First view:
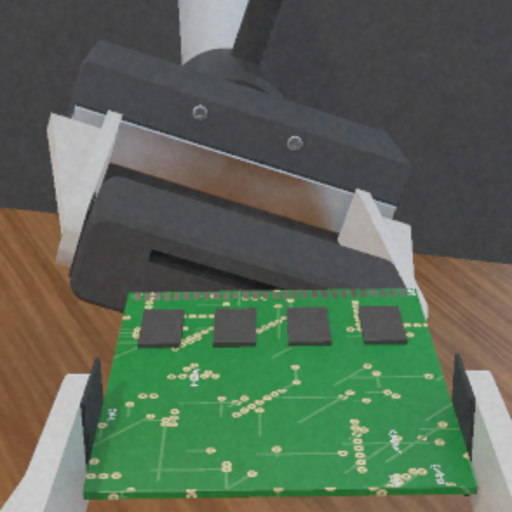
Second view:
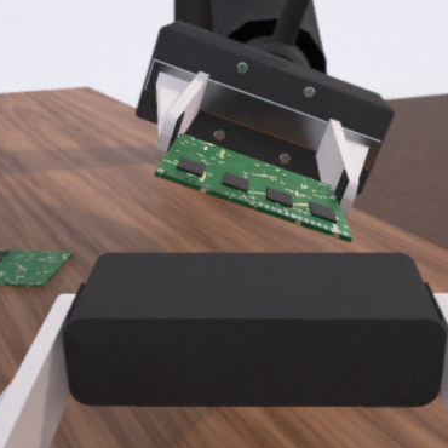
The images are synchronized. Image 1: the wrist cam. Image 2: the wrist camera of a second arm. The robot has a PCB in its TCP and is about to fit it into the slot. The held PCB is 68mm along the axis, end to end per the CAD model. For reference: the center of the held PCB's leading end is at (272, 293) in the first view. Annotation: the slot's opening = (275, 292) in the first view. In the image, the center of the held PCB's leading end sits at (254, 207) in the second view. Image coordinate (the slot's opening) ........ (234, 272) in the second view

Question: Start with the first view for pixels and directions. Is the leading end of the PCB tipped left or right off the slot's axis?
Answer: Right
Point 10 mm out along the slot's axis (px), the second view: (235, 256)
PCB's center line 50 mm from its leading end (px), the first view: (277, 426)
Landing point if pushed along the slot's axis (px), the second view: (253, 244)

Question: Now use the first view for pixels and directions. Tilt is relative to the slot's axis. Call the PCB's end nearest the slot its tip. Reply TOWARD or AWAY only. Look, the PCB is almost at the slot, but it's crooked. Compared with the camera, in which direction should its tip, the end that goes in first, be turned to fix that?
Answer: AWAY
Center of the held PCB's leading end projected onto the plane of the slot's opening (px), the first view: (266, 255)
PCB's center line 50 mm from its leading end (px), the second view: (255, 171)

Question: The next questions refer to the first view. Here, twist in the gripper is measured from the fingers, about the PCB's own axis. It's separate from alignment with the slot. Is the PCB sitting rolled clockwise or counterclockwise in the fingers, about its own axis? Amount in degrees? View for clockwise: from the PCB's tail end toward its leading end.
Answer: 0°
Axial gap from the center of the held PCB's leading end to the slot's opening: 26 mm

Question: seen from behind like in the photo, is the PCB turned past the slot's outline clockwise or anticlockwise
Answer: anticlockwise

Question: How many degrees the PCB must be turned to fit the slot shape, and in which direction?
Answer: 19° clockwise
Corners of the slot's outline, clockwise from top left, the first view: (151, 248), (399, 323), (394, 335), (147, 261)
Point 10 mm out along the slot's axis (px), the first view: (277, 307)

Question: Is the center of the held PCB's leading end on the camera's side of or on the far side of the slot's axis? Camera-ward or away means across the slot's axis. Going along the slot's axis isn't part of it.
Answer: Camera's side

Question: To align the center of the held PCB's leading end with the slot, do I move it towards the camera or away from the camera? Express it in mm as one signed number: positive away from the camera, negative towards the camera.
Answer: 9

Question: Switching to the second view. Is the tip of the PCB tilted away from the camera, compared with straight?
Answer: No

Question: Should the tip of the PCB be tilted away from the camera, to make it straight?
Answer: Yes
